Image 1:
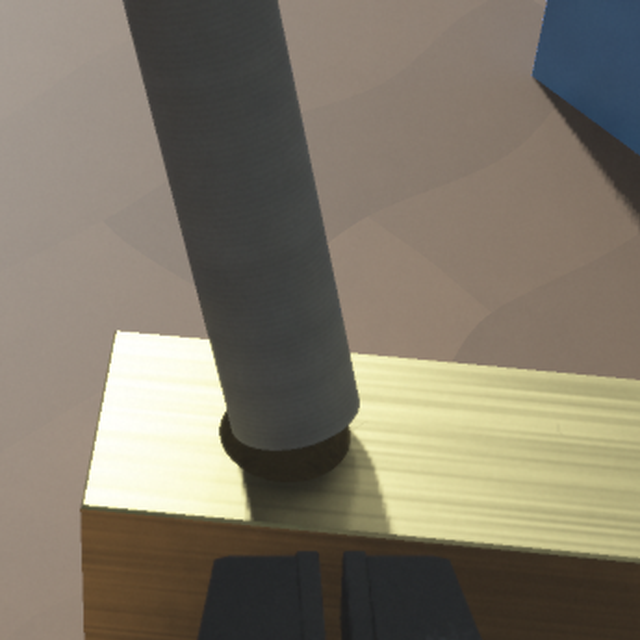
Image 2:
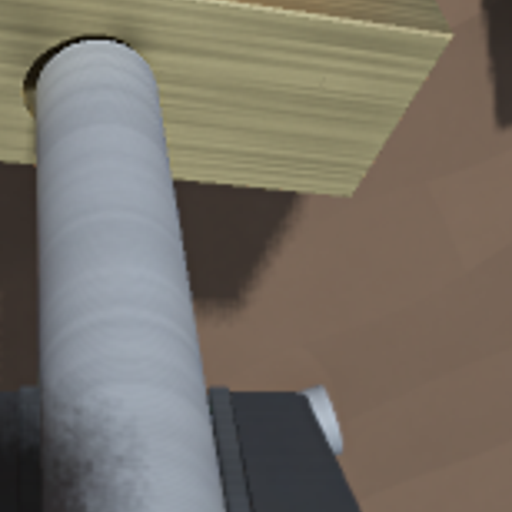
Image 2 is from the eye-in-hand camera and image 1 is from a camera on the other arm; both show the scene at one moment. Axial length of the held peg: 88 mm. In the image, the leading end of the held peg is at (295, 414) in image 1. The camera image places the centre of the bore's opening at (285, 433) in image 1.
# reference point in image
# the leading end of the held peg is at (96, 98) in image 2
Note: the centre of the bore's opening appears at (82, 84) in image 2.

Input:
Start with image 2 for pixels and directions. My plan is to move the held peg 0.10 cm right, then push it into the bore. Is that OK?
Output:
No. That move goes the wrong way. Tilt the held peg's rear end 6° right and 20° to the far side, pivoting on its tip. Move the held peg 0.10 cm left. Then guide it straight in.
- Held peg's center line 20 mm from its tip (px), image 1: (257, 247)
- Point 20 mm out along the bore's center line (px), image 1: (298, 294)
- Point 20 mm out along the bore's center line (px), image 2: (123, 208)
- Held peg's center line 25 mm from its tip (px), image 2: (105, 202)
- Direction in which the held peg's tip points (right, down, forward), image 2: [0.00, -0.56, 0.83]
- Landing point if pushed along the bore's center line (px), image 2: (91, 82)
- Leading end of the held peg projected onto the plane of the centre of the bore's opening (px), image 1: (293, 431)
